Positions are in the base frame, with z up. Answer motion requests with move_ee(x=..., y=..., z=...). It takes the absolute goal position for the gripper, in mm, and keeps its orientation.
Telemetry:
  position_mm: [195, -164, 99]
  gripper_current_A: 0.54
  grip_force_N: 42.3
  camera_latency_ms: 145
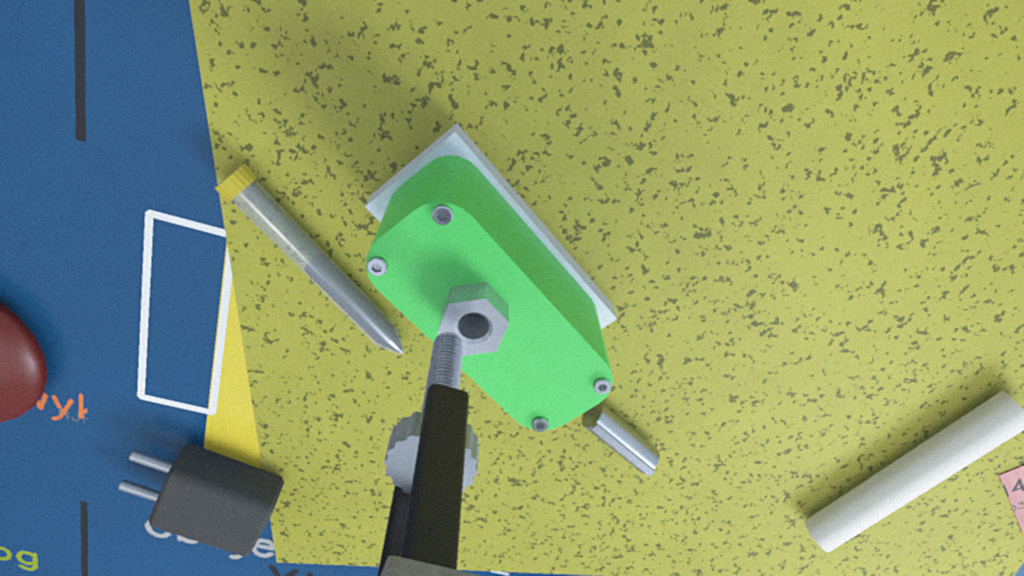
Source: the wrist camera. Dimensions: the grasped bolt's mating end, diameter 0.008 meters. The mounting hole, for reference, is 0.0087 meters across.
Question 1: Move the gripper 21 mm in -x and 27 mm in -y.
move_ee(x=174, y=-191, z=99)

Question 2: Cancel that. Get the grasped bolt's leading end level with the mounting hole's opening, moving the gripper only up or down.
move_ee(x=195, y=-164, z=90)
